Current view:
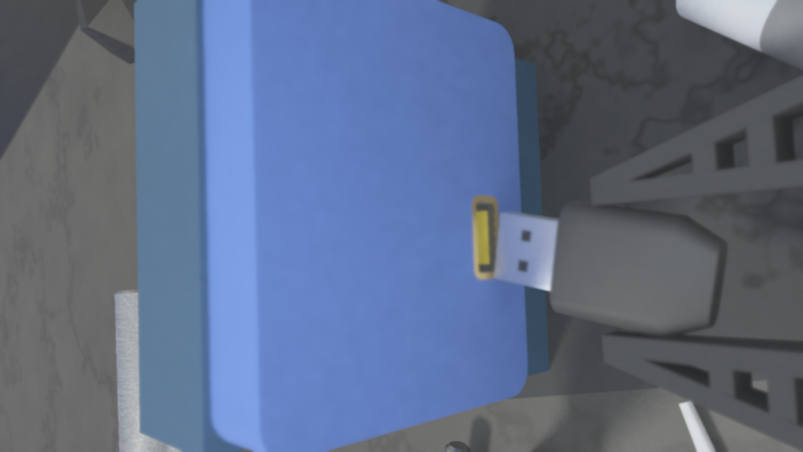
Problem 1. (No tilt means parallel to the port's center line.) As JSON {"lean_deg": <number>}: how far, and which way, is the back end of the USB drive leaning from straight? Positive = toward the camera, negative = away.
{"lean_deg": -7}
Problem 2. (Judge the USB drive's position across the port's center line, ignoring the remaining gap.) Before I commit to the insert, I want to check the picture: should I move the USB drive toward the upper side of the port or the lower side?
Move it toward the upper side in the picture.
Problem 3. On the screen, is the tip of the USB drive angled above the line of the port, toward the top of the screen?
Yes
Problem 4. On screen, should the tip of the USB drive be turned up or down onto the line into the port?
down
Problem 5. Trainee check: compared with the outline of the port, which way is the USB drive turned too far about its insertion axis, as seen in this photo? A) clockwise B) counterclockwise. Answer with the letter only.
B
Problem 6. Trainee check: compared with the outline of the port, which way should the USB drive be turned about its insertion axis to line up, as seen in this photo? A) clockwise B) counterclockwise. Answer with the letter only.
A
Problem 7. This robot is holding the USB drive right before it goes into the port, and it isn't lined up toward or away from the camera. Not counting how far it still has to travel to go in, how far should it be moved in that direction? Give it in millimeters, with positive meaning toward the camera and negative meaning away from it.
+2.6 mm
